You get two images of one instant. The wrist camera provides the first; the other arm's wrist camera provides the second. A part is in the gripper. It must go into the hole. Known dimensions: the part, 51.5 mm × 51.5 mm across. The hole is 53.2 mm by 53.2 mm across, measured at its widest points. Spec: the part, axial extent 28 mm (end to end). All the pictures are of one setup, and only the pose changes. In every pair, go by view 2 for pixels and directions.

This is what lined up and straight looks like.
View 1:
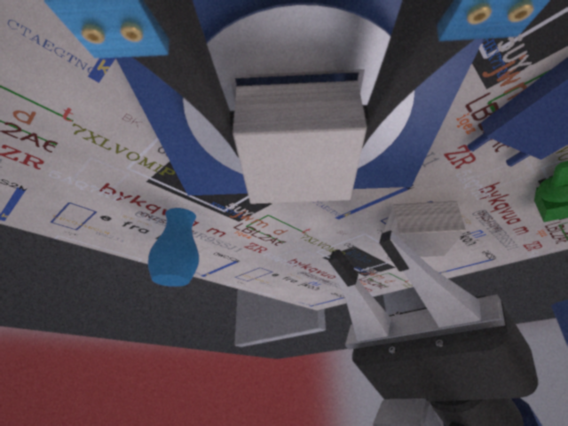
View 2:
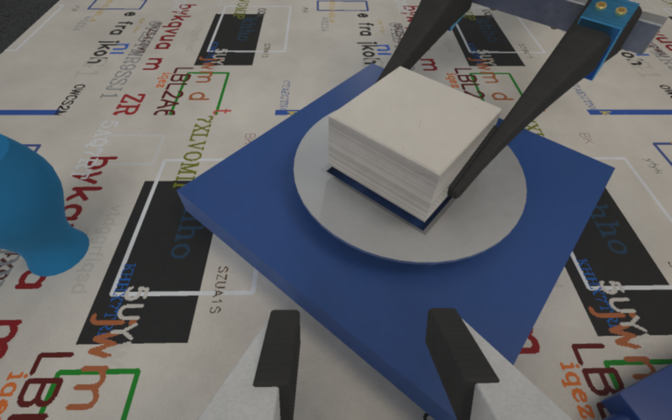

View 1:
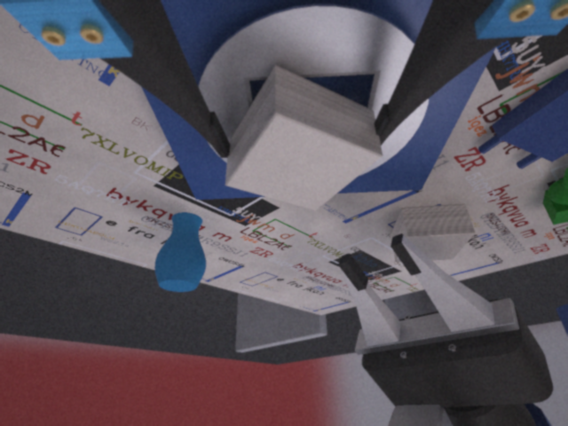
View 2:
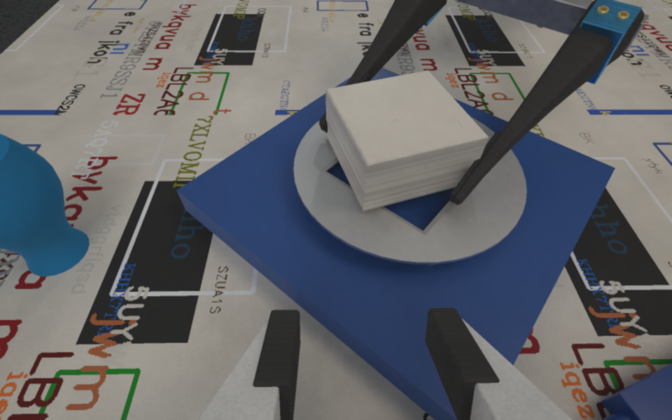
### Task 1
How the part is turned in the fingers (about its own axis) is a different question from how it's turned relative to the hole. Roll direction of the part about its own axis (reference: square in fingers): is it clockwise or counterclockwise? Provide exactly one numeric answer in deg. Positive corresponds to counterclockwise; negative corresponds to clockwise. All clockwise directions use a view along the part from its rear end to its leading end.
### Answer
-31

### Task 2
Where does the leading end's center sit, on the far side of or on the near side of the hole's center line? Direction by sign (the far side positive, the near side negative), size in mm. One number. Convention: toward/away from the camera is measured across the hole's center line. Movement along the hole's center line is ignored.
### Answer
3

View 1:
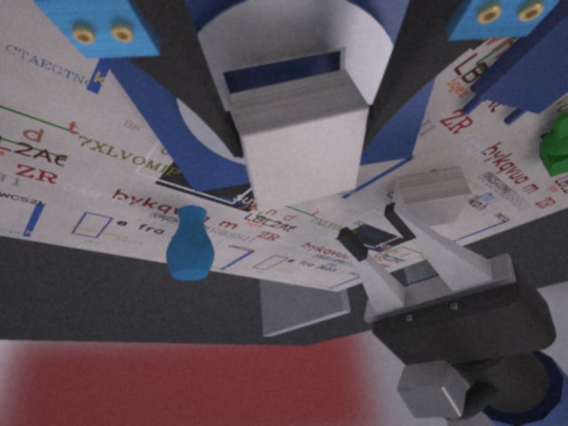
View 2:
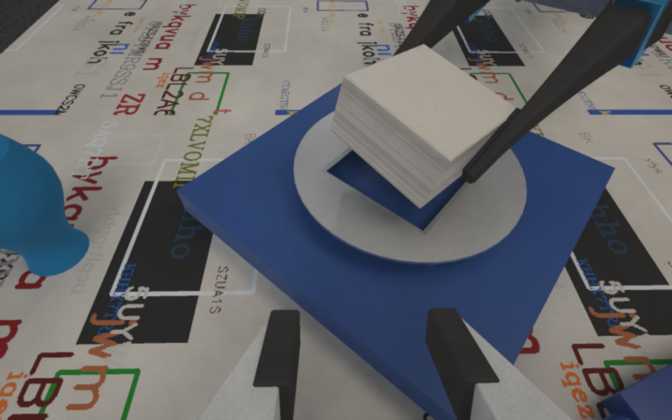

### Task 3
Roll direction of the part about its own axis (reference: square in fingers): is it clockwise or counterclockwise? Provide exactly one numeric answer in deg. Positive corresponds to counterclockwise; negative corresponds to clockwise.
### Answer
1

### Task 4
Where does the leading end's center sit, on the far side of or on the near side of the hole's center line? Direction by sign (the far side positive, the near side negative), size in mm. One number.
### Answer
0

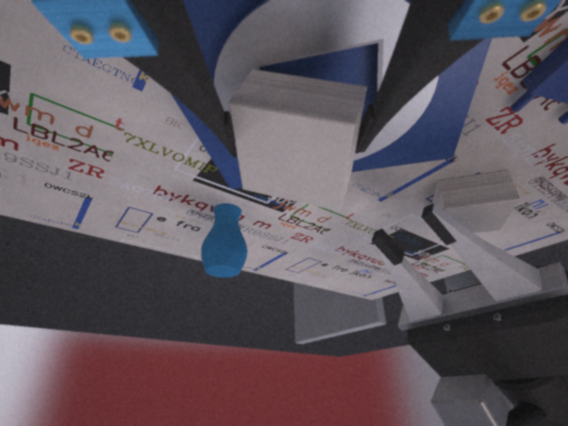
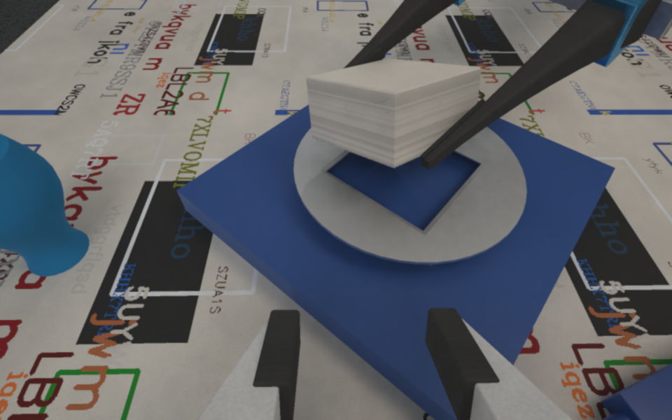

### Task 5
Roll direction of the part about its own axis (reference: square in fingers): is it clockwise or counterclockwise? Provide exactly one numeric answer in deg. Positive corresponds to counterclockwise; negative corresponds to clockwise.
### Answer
-2

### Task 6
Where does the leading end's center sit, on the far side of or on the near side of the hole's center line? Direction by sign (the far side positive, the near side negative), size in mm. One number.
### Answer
4

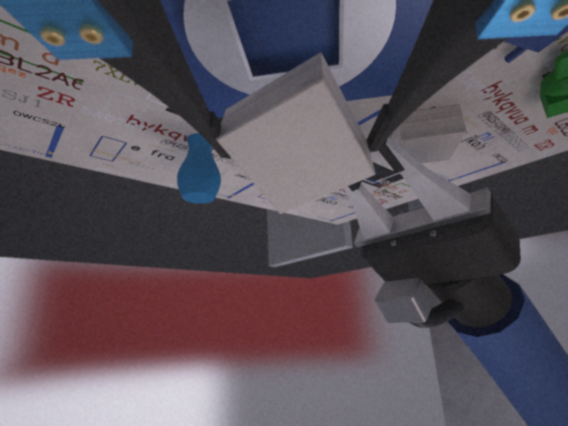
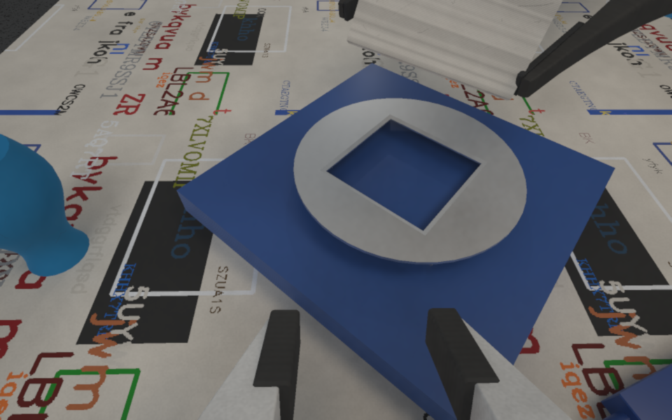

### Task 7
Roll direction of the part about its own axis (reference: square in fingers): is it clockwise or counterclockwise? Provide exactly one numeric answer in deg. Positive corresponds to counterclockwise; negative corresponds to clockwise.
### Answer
29

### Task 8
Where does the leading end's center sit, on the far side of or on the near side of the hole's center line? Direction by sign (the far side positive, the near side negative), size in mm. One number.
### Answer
-4
